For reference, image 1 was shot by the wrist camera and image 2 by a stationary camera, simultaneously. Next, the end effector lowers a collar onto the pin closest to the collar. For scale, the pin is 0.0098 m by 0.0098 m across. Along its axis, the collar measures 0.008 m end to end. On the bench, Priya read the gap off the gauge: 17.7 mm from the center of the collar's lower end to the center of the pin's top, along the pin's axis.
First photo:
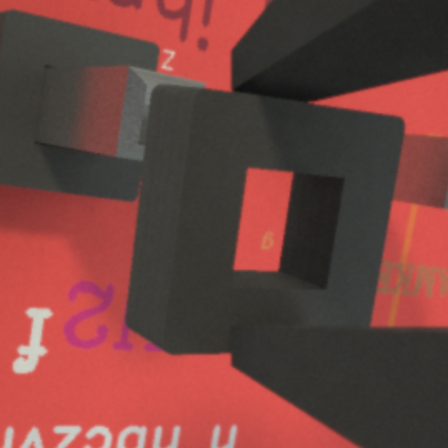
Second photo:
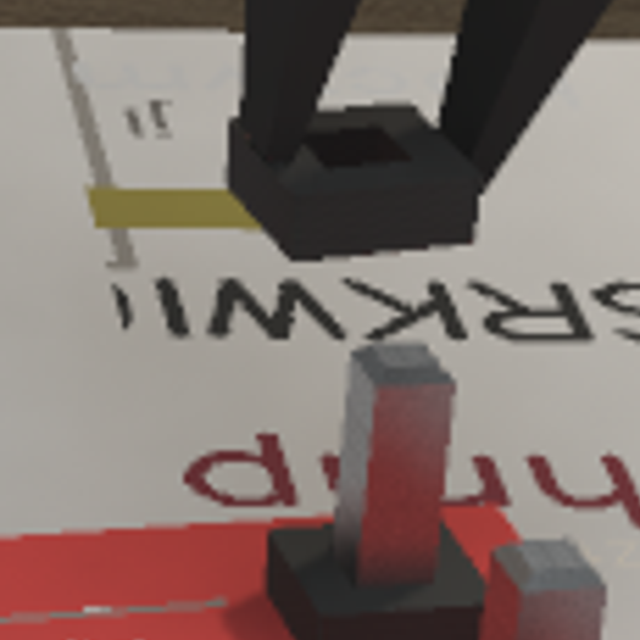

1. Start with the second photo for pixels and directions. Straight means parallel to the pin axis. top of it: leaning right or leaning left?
left
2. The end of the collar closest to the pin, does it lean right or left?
It leans right.
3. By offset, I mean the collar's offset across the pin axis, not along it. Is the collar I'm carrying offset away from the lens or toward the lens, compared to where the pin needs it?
It's offset toward the lens.
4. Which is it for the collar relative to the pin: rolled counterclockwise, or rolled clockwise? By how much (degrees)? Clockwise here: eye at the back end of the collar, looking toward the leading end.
3° counterclockwise
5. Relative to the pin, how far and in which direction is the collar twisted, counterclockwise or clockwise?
It's twisted 3° counterclockwise.
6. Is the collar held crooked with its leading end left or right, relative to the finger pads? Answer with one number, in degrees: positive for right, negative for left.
15
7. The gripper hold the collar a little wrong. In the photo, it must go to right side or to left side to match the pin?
Right side
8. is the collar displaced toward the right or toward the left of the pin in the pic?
toward the left
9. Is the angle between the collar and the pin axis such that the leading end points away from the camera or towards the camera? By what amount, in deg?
1° away
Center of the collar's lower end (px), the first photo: (241, 216)
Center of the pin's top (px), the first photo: (168, 119)
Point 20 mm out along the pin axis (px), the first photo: (268, 129)
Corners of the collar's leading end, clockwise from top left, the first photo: (150, 81), (352, 111), (317, 328), (122, 329)
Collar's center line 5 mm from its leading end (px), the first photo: (269, 225)
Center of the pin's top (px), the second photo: (404, 354)
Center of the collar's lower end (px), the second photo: (349, 215)
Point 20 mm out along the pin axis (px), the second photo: (421, 191)
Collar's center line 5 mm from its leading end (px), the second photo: (351, 173)
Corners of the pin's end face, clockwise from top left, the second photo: (369, 343), (421, 341), (439, 364), (386, 367)
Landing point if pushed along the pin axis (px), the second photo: (335, 358)
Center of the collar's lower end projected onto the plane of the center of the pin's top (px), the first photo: (158, 195)
